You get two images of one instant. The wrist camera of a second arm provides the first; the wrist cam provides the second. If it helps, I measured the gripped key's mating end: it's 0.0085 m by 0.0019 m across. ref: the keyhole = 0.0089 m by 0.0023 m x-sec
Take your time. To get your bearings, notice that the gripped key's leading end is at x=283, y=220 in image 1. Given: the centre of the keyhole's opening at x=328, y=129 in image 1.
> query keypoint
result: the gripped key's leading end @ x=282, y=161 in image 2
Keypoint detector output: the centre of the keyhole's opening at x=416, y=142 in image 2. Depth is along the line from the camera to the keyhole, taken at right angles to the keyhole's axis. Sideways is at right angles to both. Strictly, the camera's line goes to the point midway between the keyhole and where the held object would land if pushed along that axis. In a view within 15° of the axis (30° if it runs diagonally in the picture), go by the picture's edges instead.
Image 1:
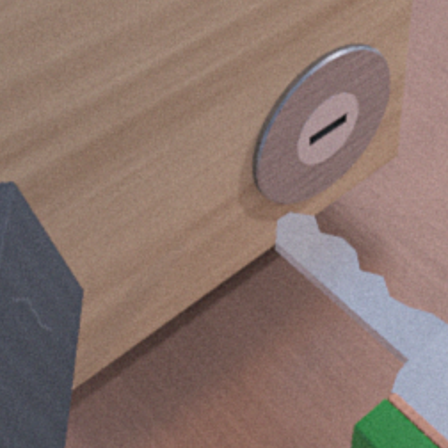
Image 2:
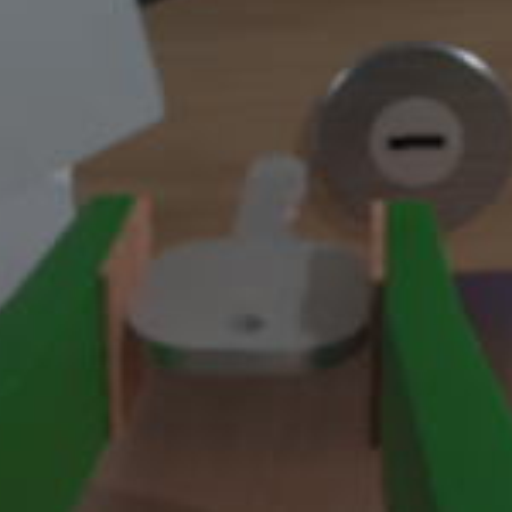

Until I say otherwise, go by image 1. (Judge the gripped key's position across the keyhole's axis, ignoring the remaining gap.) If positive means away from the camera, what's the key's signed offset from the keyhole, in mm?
-12 mm
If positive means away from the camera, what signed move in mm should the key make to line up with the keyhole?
+12 mm
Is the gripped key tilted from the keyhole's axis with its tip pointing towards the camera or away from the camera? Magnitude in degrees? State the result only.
1 degree towards
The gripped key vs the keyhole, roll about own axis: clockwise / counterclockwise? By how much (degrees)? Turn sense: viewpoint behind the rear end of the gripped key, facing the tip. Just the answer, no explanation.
4 degrees clockwise
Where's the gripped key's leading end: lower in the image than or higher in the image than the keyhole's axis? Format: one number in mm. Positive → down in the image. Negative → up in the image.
16
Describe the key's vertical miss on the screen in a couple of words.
Too far down
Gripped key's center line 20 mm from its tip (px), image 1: x=376, y=300
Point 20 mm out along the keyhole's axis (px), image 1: x=413, y=193
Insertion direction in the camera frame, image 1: [-0.69, -0.52, 0.50]
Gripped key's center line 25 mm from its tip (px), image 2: x=267, y=232
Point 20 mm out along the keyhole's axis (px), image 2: x=420, y=190
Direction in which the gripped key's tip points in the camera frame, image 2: [0.02, -0.30, 0.95]
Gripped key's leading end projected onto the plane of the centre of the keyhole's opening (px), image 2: x=287, y=136
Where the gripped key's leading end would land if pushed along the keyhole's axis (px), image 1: x=238, y=181
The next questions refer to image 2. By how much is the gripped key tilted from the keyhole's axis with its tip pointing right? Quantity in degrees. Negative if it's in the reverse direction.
0
